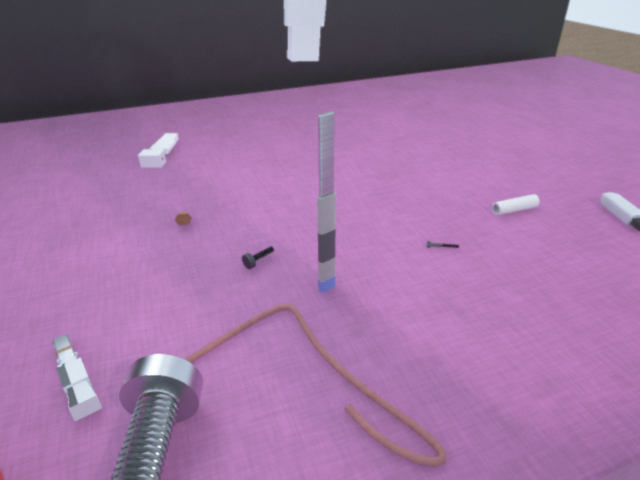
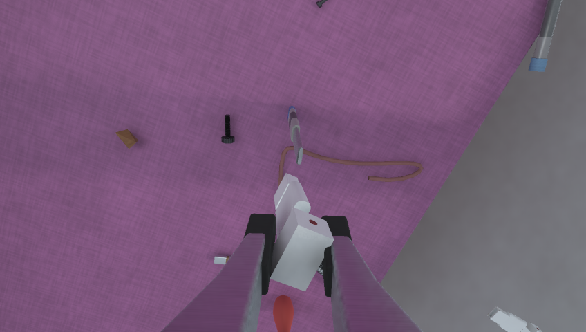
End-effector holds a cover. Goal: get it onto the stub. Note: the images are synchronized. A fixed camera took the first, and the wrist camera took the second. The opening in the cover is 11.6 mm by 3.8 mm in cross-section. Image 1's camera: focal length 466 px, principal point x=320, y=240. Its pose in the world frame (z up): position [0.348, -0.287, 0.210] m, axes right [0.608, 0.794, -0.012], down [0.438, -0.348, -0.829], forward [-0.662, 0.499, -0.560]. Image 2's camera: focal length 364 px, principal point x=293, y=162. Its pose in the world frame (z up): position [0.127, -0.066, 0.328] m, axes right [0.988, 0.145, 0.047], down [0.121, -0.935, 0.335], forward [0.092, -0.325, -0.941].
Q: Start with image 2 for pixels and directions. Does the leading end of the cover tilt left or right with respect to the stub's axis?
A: left

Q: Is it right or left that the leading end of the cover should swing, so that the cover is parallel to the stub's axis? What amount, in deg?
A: right, 3 degrees

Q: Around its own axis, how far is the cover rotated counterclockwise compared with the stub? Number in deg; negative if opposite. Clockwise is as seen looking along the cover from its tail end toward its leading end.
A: -18

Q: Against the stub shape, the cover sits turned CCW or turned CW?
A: CW

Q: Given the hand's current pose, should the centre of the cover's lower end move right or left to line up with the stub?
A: right

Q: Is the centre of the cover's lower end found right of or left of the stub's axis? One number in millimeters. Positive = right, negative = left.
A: -10.1

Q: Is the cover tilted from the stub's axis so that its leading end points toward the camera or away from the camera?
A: away

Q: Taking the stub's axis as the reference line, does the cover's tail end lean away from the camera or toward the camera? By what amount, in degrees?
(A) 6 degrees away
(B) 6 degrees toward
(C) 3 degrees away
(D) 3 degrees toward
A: D

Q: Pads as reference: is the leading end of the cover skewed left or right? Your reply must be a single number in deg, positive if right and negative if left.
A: -7

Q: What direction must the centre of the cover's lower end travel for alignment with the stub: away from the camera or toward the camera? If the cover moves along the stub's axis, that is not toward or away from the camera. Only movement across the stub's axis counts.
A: toward

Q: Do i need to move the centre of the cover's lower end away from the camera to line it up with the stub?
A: no

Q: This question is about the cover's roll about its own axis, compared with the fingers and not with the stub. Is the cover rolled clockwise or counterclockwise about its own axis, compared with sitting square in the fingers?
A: clockwise
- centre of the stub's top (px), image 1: x=326, y=113
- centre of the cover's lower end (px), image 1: x=303, y=59
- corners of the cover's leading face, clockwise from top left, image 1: x=287, y=58, x=314, y=57, x=318, y=60, x=291, y=61
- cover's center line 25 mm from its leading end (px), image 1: x=305, y=5
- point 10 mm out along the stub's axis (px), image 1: x=326, y=94
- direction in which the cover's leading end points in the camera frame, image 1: [-0.06, 0.83, 0.56]
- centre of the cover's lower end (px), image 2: x=285, y=187
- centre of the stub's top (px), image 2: x=299, y=156
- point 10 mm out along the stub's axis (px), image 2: x=301, y=162
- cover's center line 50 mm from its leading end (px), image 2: x=295, y=231
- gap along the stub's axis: 28.1 mm
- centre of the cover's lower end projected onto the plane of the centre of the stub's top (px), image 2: x=284, y=168
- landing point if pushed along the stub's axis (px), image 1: x=304, y=112

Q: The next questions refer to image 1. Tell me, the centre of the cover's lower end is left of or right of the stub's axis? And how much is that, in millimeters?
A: left, 11.8 mm

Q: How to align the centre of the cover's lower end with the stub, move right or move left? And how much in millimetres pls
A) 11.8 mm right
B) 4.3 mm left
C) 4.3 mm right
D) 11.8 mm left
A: A

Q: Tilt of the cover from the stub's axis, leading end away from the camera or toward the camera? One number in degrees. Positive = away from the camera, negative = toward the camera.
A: 0
